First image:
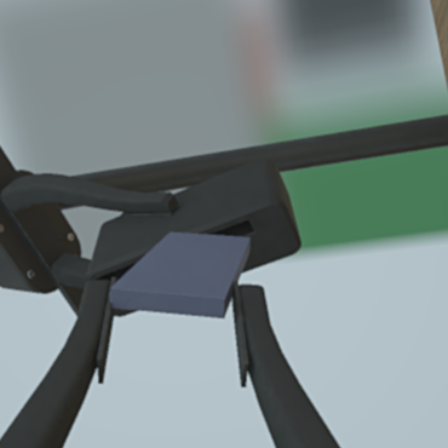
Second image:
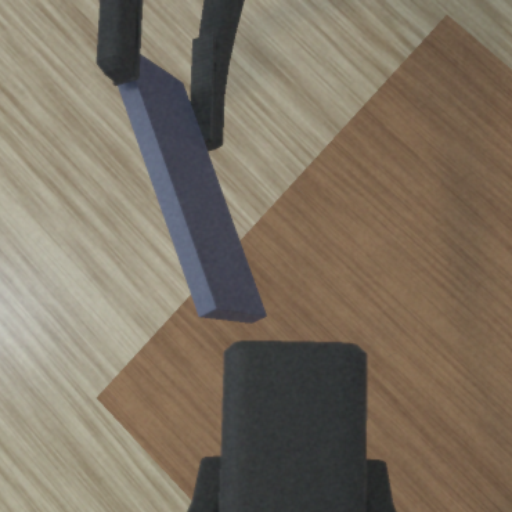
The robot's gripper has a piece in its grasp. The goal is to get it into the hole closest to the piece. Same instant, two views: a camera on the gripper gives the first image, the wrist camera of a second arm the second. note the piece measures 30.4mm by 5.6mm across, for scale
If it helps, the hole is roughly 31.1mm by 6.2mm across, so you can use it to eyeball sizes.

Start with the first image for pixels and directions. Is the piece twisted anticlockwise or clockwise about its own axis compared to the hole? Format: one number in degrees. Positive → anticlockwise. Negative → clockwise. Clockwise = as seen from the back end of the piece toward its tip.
-25
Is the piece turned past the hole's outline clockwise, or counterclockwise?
clockwise
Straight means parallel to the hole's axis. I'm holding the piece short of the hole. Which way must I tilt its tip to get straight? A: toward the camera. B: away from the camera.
A
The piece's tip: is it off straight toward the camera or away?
Away, by 19°.
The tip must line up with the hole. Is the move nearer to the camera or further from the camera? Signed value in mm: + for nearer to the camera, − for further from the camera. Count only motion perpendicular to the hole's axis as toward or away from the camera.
-10
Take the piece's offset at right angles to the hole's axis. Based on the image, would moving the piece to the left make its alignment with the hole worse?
Yes
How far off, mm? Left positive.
3 mm
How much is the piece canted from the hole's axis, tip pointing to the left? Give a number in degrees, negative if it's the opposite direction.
-8
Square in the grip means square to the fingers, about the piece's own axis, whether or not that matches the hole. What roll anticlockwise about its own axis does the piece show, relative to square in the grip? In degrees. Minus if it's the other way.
0
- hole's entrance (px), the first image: (216, 239)
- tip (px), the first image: (209, 241)
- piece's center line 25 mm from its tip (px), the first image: (198, 257)
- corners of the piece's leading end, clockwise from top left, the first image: (170, 231), (250, 237), (249, 252), (169, 246)
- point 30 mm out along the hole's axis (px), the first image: (218, 281)
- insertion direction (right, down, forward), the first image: [0.04, -0.51, 0.86]
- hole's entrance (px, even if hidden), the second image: (271, 382)
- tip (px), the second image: (235, 317)
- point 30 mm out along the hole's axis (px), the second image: (273, 275)
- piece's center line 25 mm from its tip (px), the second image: (205, 234)
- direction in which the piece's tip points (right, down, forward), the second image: [0.34, 0.94, -0.07]
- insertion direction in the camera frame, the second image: [-0.02, 1.00, -0.10]
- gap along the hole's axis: 18 mm
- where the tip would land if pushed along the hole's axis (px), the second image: (233, 382)
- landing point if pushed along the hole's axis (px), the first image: (209, 218)
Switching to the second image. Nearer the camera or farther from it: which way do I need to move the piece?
Nearer the camera.
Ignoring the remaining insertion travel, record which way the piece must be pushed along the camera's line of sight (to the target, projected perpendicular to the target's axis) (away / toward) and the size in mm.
Toward, 2 mm
